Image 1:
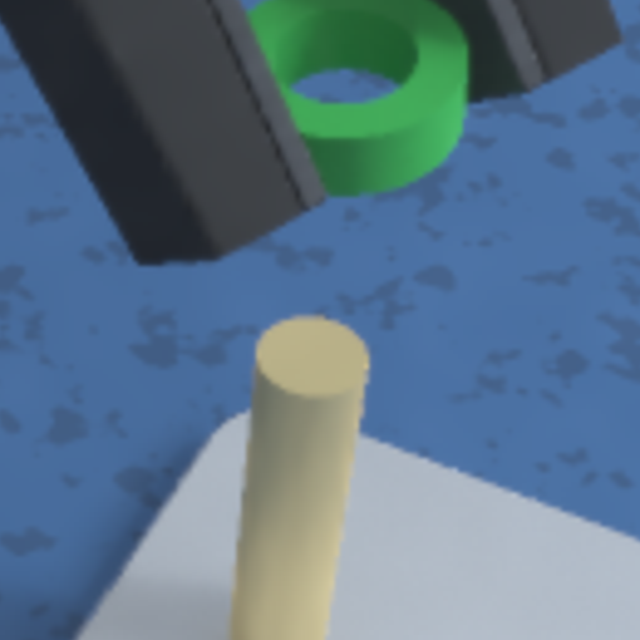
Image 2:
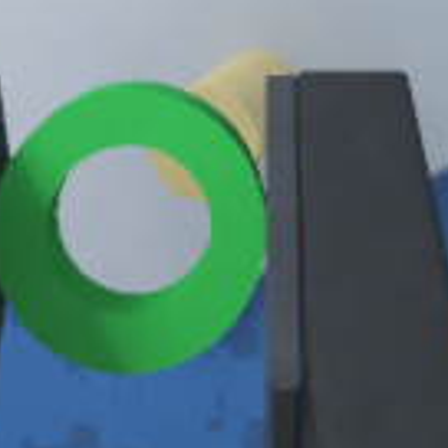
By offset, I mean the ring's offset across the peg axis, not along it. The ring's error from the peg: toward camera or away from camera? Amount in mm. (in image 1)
Away from camera, 1.5 mm.
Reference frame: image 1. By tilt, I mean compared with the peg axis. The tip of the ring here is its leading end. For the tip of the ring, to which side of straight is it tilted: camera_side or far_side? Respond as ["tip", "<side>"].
["tip", "far_side"]
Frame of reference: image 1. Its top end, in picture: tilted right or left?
left
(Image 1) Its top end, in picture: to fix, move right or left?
right
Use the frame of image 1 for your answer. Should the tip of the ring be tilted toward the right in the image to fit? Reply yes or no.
no
